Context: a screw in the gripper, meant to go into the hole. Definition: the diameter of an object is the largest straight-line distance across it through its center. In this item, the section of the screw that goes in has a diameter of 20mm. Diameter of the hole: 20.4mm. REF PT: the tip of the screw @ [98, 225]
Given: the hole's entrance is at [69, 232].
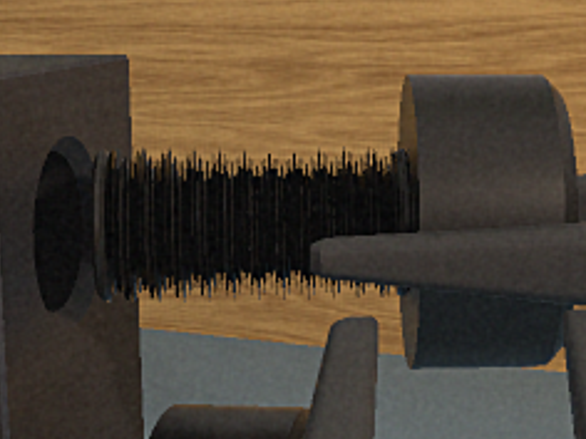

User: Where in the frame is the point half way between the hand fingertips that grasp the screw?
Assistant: [348, 228]

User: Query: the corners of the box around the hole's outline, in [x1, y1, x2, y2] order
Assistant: [39, 151, 97, 312]

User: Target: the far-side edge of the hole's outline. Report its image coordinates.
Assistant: [97, 232]

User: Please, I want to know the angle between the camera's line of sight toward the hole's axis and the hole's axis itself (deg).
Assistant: 70

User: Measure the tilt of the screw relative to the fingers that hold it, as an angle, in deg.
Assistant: 13

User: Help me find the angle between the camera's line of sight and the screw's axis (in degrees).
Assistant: 84

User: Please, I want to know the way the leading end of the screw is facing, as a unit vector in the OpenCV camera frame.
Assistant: [-0.99, 0.01, -0.12]

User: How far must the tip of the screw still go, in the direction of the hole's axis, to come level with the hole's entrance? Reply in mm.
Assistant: 4 mm

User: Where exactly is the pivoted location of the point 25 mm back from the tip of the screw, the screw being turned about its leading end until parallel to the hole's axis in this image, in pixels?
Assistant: [292, 228]

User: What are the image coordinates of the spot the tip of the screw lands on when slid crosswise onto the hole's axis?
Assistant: [98, 232]

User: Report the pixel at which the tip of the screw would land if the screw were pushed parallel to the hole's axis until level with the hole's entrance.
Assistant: [69, 225]

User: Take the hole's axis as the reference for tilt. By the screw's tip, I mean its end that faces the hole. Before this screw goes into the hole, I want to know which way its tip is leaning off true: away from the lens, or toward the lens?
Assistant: Toward the lens

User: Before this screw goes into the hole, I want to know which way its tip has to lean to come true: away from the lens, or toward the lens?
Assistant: Away from the lens

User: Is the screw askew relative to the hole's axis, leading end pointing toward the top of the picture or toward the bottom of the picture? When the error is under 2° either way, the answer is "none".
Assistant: none

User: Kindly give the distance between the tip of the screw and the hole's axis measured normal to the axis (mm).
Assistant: 1
